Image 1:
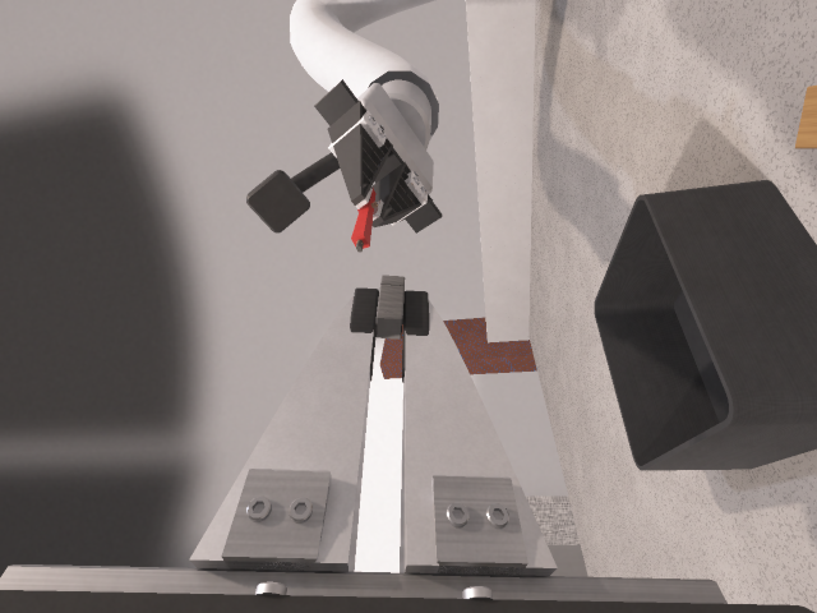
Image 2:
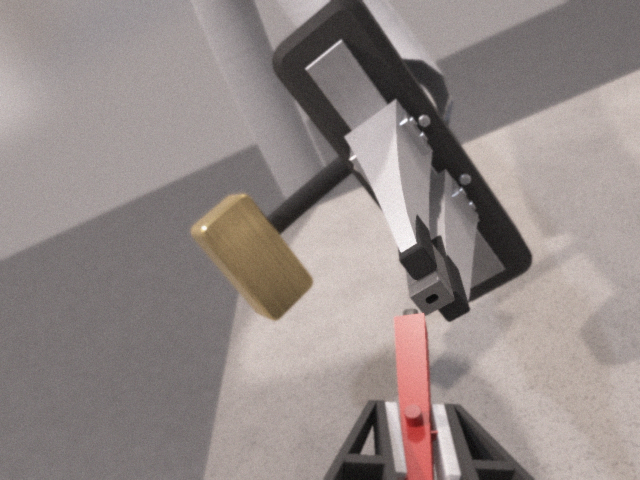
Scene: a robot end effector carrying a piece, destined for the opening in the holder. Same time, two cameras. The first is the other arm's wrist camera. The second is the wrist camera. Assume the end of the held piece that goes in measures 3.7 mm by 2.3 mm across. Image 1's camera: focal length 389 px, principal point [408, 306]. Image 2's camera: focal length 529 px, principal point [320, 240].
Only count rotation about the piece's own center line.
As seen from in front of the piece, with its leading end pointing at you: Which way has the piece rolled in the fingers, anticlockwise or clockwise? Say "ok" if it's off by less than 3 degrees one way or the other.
clockwise
